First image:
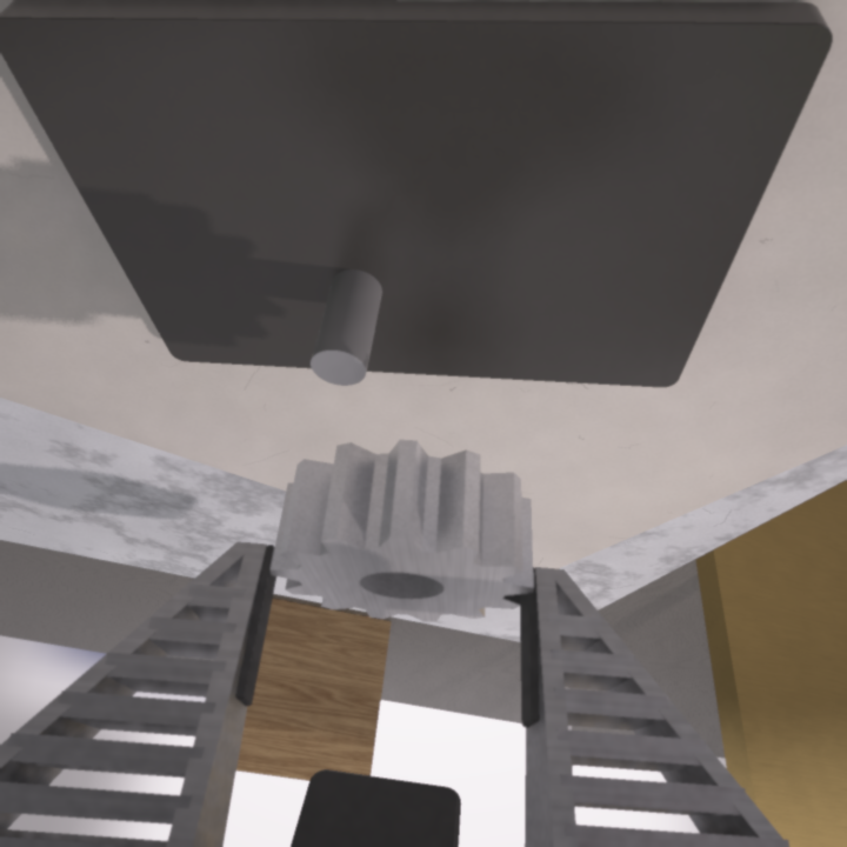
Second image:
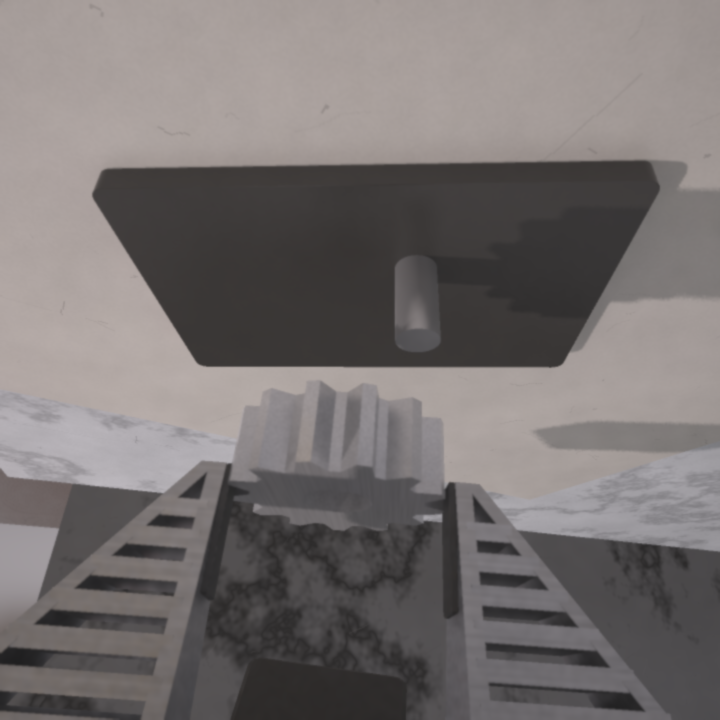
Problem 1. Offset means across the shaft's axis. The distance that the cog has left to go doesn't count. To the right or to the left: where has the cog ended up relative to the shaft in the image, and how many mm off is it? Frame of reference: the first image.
To the right, 16 mm
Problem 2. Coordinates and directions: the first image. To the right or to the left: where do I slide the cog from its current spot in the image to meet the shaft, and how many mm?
To the left, 16 mm
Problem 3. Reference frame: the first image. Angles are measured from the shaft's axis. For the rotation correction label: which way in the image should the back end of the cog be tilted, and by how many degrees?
Left, 2°
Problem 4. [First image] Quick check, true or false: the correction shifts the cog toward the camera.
True
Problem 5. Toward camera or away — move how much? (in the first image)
1 mm toward the camera.
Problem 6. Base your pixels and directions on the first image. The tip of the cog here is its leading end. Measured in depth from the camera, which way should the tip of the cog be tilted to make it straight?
Away from the camera
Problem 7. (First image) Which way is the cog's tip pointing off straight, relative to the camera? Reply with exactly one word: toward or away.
toward
